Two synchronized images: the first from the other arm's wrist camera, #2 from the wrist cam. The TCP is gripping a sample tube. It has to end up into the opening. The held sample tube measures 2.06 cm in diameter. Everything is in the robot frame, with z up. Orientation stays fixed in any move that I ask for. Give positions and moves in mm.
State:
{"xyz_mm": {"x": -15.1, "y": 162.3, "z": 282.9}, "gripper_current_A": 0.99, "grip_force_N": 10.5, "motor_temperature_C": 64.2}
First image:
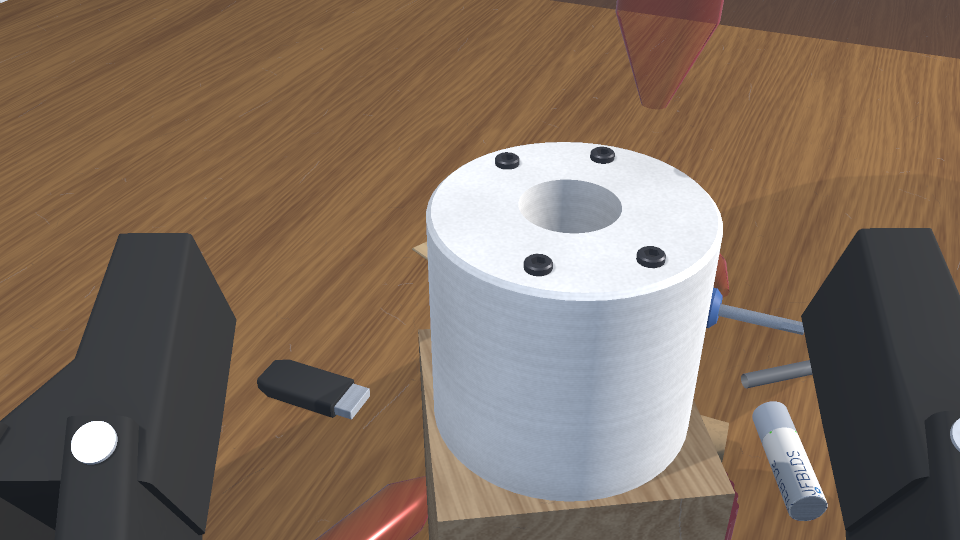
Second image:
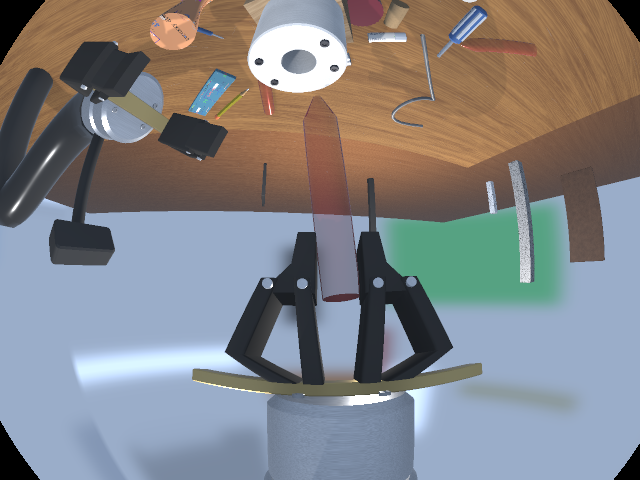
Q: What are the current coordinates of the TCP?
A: {"x": -15.1, "y": 162.3, "z": 282.9}
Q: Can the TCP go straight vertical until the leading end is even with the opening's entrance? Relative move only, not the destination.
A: {"x": 0.0, "y": 0.0, "z": -19.0}
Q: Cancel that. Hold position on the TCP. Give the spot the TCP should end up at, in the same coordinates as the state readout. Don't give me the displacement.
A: {"x": -15.1, "y": 162.3, "z": 282.9}
